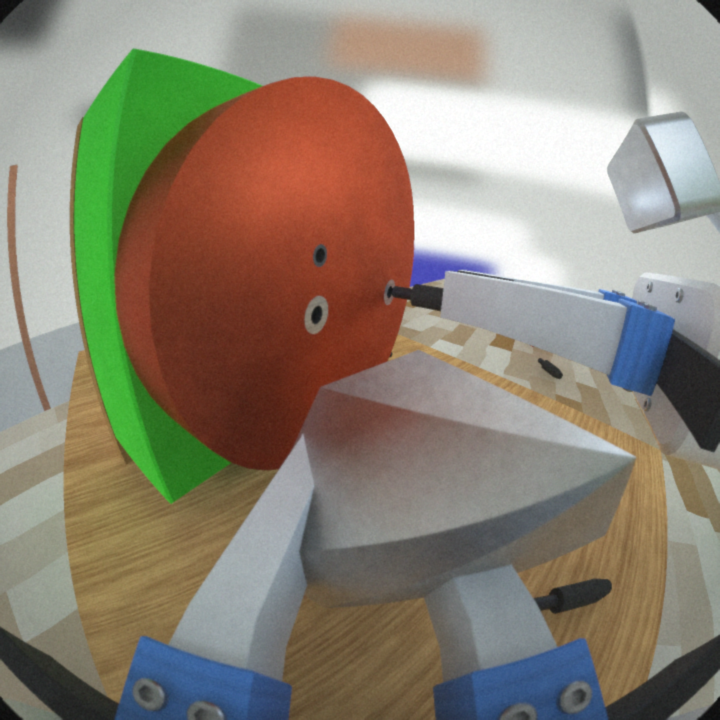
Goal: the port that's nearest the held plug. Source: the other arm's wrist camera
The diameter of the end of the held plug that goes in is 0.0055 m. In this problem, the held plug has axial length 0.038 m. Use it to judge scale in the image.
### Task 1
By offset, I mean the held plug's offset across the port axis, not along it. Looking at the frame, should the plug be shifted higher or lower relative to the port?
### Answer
Lower
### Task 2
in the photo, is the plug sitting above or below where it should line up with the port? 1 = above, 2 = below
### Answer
1
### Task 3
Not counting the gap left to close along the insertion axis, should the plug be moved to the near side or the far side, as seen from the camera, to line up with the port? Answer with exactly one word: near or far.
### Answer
near
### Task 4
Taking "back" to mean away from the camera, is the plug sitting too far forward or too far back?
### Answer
too far back
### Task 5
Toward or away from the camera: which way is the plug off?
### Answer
Away from the camera
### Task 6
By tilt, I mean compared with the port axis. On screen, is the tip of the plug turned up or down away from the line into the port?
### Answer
down
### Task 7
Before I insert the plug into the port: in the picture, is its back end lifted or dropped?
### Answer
Lifted
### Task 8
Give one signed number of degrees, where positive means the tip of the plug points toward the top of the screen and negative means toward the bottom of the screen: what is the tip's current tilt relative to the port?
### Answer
-2
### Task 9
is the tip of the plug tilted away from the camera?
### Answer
yes
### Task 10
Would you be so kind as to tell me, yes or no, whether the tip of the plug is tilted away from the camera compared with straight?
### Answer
Yes
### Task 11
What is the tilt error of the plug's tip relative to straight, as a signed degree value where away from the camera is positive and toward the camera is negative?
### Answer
+4°
